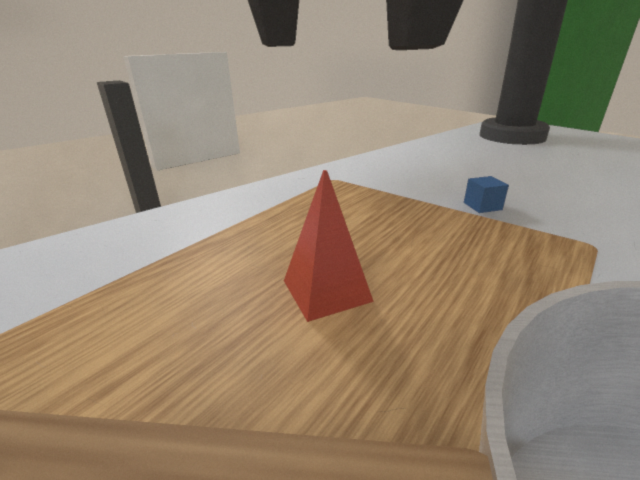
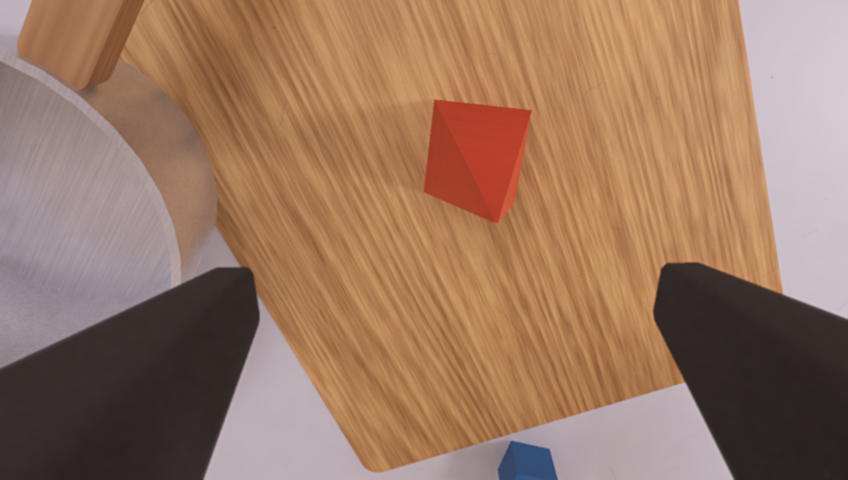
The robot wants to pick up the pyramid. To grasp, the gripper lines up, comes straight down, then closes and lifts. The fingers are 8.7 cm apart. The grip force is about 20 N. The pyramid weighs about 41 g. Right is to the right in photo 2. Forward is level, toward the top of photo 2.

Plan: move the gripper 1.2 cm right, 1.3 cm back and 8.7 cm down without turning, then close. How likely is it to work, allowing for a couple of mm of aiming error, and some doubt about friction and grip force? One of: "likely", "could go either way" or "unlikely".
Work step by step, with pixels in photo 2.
Open fingertips: [357, 205] and [592, 203]
Their height above the table: 4.3 cm
Way in: clear.
The fingers overlap it by 3.3 cm from their tips.
Width at the pads: 1.9 cm
Once gripped, the pads press on it about 15° from head-on.
Weight: about 41 g
Center of mass: [480, 166], 0.5 cm horizontally from the middle of where it's gripped
The pads can hold that.
Answer: likely

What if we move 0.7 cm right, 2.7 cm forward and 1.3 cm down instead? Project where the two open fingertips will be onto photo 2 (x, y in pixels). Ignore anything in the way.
[291, 158] and [689, 154]

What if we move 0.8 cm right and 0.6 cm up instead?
[286, 306] and [704, 302]

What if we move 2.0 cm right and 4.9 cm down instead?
[370, 210] and [662, 206]

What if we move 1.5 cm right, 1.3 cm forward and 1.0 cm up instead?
[312, 265] and [768, 260]
